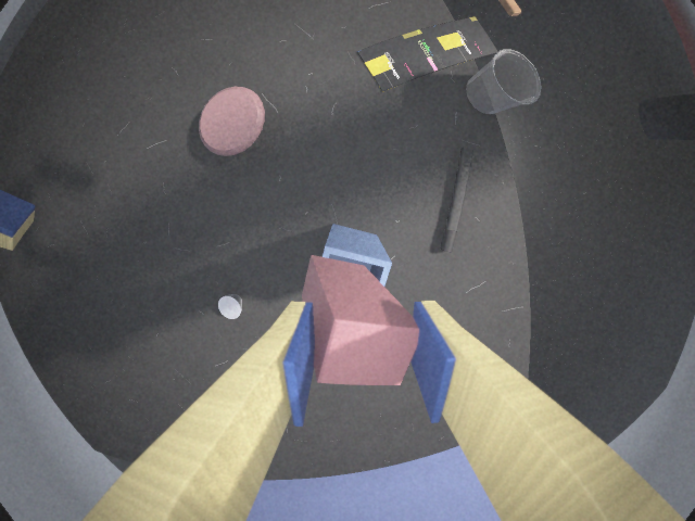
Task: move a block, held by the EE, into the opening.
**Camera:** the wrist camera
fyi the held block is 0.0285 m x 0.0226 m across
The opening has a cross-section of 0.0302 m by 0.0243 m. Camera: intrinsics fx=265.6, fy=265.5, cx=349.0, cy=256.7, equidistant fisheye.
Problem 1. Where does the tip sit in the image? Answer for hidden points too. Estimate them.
[332, 280]
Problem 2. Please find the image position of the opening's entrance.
[351, 281]
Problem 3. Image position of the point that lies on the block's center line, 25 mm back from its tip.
[342, 299]
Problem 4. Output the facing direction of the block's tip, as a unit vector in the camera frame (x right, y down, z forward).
[-0.23, -0.26, 0.94]
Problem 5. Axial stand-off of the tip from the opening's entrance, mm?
5.6 mm
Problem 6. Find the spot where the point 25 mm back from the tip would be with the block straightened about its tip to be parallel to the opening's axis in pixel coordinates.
[329, 300]
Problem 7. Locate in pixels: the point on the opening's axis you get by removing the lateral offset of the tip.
[351, 285]
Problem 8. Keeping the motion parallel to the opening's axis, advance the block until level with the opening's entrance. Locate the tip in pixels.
[333, 276]
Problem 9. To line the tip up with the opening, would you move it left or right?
Right
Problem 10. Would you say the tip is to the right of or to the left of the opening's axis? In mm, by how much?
10.1 mm left
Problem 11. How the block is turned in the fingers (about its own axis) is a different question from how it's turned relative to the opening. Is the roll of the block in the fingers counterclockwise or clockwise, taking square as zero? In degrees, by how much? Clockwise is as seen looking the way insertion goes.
15° clockwise
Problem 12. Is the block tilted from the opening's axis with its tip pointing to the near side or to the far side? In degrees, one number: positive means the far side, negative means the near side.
1
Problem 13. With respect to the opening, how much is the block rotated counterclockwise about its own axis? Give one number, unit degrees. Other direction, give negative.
-1
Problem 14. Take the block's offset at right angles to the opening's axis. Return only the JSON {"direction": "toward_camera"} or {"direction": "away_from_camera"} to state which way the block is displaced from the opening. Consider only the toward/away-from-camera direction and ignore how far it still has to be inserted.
{"direction": "toward_camera"}
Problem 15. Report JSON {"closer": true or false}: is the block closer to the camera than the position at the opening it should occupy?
{"closer": true}
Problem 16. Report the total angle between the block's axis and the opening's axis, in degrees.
13
